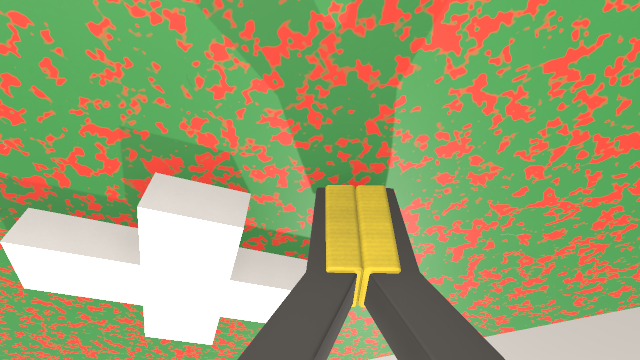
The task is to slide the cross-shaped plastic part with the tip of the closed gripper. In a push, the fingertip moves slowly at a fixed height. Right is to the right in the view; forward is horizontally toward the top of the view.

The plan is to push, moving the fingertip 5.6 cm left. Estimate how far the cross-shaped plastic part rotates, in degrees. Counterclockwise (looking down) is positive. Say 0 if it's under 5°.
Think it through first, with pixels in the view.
The push goes from (353, 205) to (164, 205).
In the view, it goes mostly left.
The center of mass is at (189, 276).
The push's line passes above the center of mass.
Pushing left, above the center of mass, turns it counterclockwise.
Answer: 30

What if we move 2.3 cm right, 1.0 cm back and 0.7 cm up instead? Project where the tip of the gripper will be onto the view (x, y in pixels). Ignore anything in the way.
(430, 245)

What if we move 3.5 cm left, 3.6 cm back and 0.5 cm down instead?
(254, 260)
